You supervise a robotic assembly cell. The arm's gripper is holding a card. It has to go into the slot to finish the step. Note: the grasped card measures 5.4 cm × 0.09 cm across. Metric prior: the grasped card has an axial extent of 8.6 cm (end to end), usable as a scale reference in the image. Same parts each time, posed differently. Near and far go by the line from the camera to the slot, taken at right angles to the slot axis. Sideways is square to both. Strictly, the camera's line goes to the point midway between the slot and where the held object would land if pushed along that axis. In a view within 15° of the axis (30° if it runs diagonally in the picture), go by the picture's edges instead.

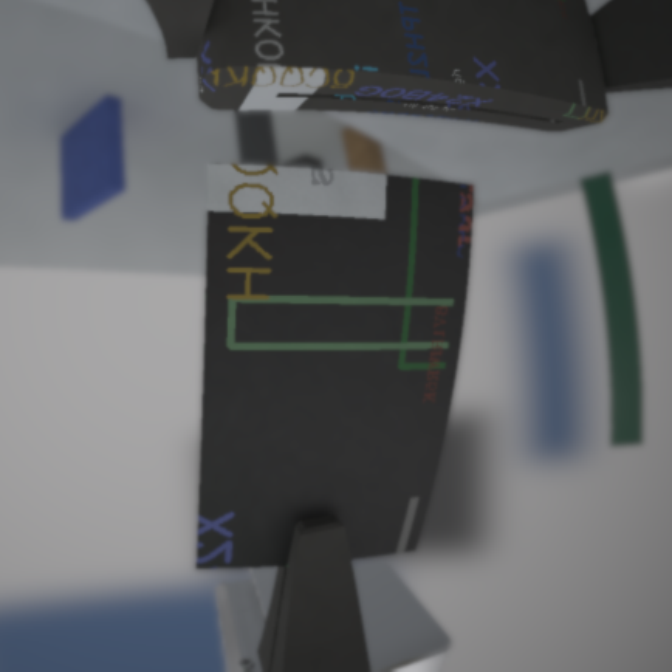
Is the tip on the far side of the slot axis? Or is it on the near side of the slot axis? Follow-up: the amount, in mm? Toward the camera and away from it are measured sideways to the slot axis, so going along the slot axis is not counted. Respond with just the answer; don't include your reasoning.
12.1 mm to the far side

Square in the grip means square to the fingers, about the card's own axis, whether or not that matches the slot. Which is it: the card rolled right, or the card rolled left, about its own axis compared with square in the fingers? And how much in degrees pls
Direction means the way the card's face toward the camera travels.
1° left

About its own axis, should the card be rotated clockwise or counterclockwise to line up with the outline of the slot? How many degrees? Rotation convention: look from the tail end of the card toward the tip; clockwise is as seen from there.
2° clockwise

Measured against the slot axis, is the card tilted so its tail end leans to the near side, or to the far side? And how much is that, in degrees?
1° to the far side

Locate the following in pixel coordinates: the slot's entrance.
[443, 105]

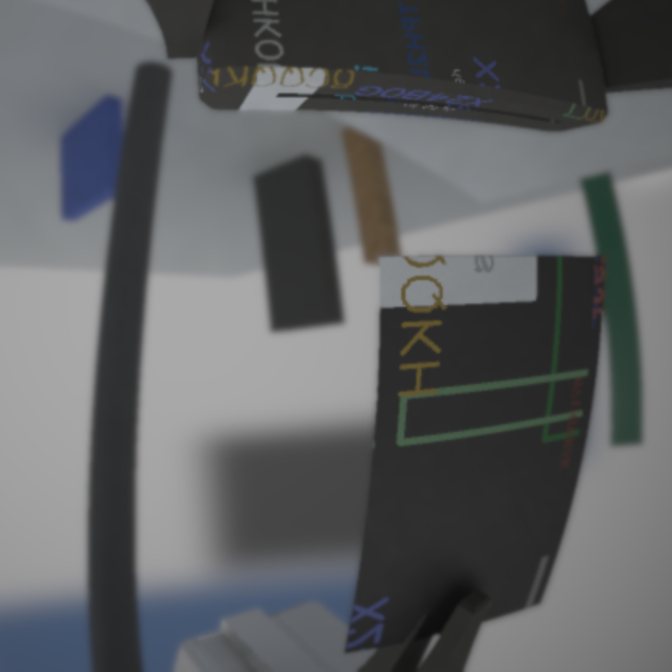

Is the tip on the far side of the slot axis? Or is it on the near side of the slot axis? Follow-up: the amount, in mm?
15.8 mm to the far side

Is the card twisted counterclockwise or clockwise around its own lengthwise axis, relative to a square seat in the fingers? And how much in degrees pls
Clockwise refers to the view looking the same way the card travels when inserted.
30° counterclockwise

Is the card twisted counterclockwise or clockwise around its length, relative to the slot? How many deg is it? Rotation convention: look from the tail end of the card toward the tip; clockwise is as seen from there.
4° counterclockwise

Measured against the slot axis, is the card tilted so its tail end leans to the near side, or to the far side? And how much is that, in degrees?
1° to the near side

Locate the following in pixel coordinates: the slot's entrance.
[443, 105]

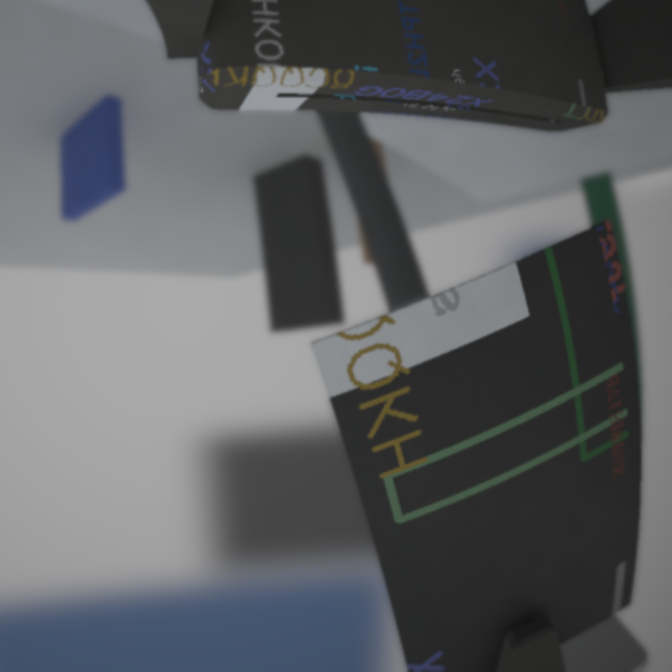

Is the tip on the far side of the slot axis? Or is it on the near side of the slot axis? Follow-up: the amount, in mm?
5.8 mm to the near side

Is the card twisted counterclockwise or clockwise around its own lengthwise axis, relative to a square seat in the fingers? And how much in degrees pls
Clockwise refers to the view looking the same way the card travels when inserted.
0°

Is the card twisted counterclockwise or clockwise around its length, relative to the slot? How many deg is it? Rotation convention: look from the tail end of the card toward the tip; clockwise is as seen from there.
12° counterclockwise

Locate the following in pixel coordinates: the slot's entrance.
[443, 105]

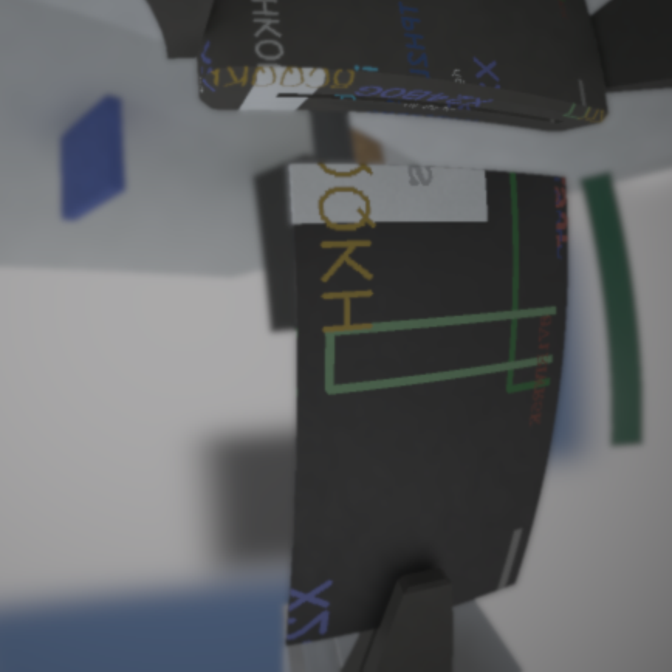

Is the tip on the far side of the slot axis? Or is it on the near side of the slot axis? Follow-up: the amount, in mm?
0.4 mm to the far side

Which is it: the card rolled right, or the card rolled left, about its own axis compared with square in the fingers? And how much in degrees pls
7° right

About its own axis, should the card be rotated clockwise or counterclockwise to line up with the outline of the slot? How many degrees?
0°

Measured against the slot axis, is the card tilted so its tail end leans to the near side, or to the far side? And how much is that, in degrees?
0°

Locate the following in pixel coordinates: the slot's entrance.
[443, 105]

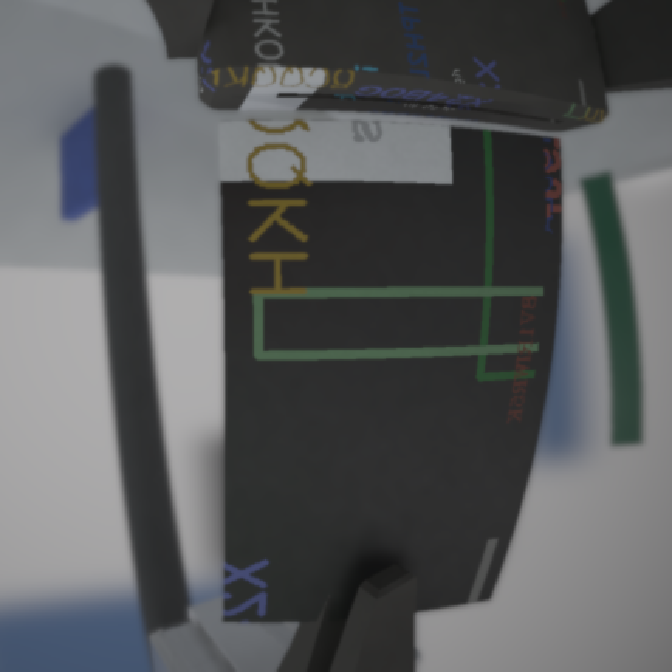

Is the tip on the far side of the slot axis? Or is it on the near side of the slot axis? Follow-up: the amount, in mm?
8.9 mm to the near side

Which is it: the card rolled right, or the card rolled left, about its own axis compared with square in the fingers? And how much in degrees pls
31° left

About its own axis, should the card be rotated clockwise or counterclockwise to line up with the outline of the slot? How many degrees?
10° clockwise

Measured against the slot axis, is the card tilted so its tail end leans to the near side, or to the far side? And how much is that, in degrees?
1° to the far side

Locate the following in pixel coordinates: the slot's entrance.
[443, 105]
